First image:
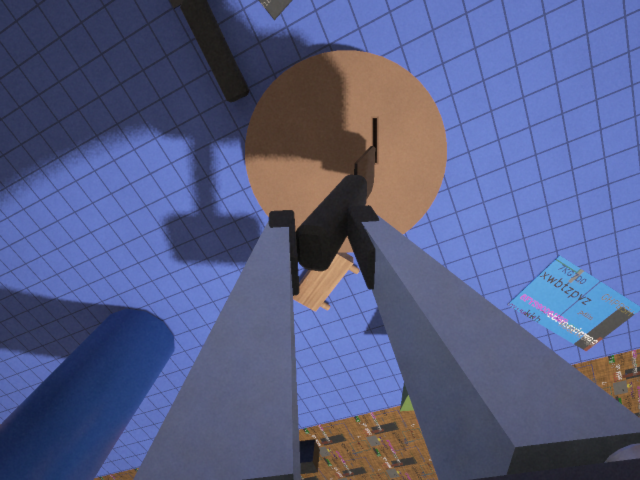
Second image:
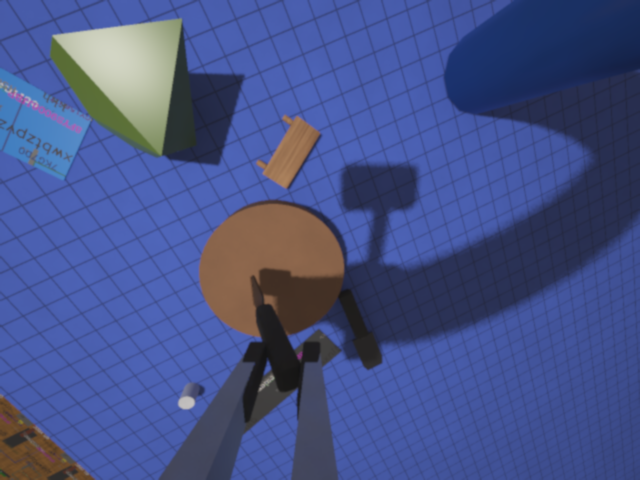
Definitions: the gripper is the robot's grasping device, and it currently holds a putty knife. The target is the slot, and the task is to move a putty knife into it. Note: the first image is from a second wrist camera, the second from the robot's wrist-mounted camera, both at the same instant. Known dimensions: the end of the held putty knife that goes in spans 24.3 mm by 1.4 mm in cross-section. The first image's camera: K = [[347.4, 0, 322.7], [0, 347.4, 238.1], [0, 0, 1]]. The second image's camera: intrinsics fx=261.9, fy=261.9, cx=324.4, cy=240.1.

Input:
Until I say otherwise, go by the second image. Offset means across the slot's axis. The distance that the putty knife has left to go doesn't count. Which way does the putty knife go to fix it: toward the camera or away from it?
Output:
Away from the camera, 10.4 mm.

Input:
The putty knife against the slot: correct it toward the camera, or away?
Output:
away

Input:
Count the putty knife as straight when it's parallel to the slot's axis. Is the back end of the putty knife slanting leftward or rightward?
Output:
It slants rightward.

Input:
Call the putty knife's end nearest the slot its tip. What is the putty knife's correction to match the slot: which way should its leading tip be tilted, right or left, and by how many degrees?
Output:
Right, 12.6 degrees

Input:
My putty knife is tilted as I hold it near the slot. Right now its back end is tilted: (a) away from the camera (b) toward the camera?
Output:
b

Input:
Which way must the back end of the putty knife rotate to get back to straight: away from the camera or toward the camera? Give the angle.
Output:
Away from the camera, 3.4°

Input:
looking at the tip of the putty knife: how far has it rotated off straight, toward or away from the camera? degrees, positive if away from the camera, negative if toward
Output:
+3.4°

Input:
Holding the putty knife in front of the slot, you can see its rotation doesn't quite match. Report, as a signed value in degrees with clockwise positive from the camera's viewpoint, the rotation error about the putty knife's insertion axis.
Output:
+2.6 degrees

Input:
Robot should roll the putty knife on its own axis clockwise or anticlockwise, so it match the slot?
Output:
anticlockwise

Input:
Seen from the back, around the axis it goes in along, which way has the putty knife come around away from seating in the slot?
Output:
Clockwise
